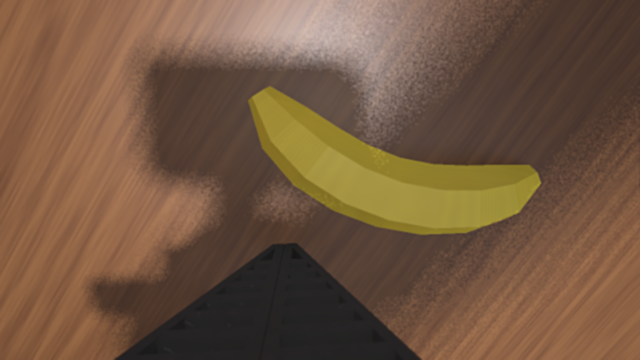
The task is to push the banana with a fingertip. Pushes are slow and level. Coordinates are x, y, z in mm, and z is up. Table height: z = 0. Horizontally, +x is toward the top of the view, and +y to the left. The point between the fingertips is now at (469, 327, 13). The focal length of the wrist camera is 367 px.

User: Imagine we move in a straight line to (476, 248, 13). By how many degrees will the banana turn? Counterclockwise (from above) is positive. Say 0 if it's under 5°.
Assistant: 0

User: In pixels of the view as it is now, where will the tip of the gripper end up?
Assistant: (480, 240)
